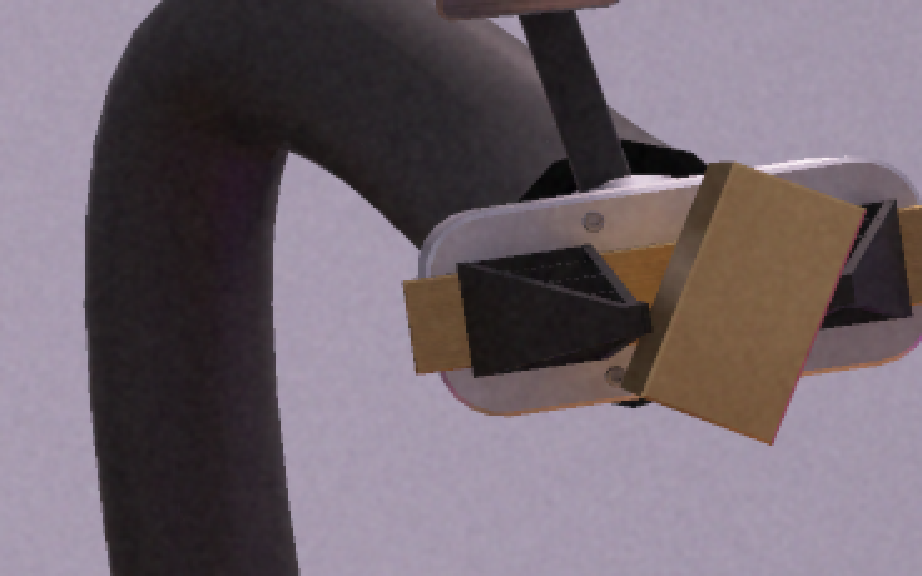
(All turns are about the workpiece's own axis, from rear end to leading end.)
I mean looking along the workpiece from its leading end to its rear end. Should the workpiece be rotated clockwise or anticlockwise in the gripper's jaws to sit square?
anticlockwise
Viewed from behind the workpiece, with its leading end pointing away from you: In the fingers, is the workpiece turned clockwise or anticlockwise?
anticlockwise
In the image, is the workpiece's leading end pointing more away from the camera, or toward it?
toward
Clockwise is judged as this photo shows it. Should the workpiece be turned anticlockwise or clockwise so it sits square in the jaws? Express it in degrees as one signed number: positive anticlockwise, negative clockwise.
+29
